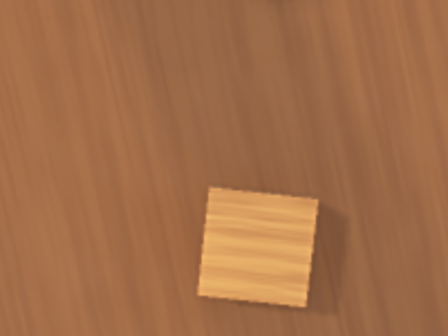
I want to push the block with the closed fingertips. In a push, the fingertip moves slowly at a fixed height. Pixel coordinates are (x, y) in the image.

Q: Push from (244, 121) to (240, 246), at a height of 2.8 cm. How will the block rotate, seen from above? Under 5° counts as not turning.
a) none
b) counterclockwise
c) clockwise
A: b
